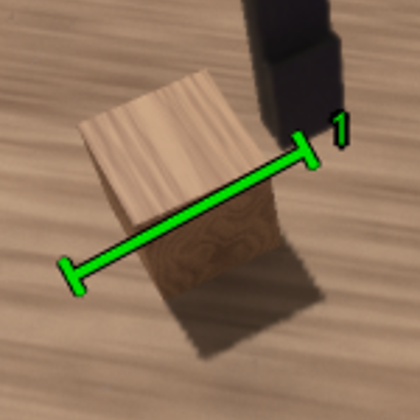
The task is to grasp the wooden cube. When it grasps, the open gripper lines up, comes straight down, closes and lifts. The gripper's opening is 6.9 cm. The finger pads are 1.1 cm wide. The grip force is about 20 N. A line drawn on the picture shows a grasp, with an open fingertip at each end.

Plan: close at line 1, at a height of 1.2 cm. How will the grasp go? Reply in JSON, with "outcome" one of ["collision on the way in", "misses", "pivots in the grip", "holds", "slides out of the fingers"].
{"outcome": "holds"}
